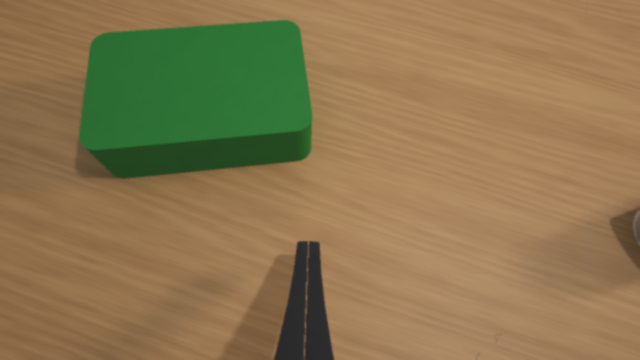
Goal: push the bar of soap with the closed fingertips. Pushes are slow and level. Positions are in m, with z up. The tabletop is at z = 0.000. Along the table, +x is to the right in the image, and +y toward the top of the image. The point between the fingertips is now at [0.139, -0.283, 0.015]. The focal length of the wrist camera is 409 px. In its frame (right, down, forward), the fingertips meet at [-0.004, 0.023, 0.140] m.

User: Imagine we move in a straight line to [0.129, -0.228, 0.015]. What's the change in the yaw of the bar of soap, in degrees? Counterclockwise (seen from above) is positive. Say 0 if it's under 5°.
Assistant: 15

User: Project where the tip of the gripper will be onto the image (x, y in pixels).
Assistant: [284, 110]

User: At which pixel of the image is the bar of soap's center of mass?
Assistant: [205, 98]

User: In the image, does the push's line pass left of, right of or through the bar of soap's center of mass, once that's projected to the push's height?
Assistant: Right of it
